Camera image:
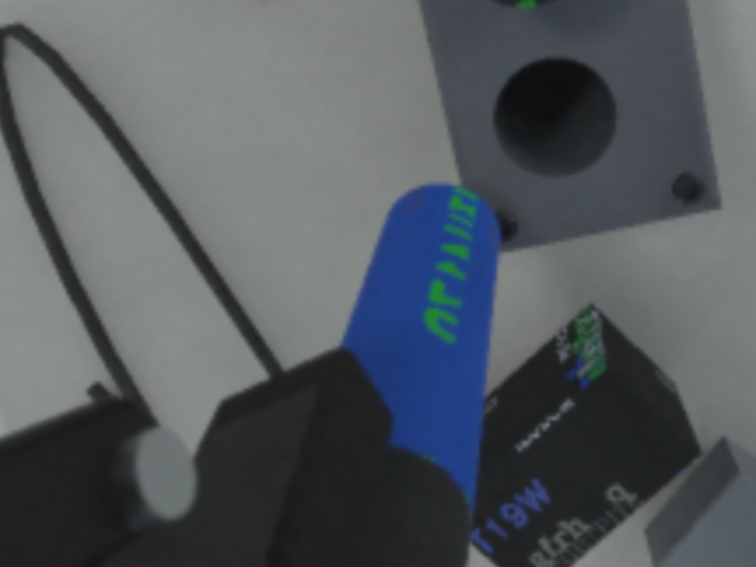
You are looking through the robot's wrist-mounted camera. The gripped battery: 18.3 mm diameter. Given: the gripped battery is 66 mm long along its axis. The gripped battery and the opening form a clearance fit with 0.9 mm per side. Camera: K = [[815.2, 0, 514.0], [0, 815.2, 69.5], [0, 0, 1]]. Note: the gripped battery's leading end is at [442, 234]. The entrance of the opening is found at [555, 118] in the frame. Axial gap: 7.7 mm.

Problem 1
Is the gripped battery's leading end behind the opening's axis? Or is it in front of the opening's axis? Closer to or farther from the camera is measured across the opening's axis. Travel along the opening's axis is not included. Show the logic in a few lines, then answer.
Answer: Tip at [442, 234], opening at [555, 118]
Gap along the axis ≈ 7.7 mm
Pushed straight in, it lands at [445, 216]
Its miss has a component of 94.7 px away from the viewer
Scale that way ≈ 5.84 px/mm
Offset = 94.7 / 5.84 = 16.2 mm
Final answer: behind

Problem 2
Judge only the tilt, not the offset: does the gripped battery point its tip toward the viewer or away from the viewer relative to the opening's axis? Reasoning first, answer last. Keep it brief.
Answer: Tip at [442, 234]
50 mm back along its center line: [381, 501]
If it were straight, that would be at [410, 429]
The difference has a component of 76.2 px away from the viewer
At about 9.14 px/mm, that's 76.2 / 9.14 = 8.3 mm
Its rear end leans asin(8.3 / 50) = 10° that way, so its tip points toward the viewer
Final answer: toward

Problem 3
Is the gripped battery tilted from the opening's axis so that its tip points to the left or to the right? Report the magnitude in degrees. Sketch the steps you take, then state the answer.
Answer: Tip at [442, 234]
50 mm back along its center line: [381, 501]
If it were straight, that would be at [410, 429]
The difference has a component of 34.5 px to the left
At about 10.23 px/mm, that's 34.5 / 10.23 = 3.4 mm
Its rear end leans asin(3.4 / 50) = 4° that way, so its tip points to the right
Final answer: 4° right

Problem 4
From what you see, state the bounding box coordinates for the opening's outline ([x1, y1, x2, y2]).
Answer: [494, 57, 616, 177]

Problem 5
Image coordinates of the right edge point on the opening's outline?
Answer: [616, 116]

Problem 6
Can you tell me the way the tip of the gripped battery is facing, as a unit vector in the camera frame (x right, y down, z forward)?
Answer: [0.04, -0.34, 0.94]

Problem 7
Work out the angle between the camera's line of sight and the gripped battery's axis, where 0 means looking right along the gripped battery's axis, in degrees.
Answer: 32

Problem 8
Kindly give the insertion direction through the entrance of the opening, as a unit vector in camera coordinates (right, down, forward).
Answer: [-0.03, -0.18, 0.98]
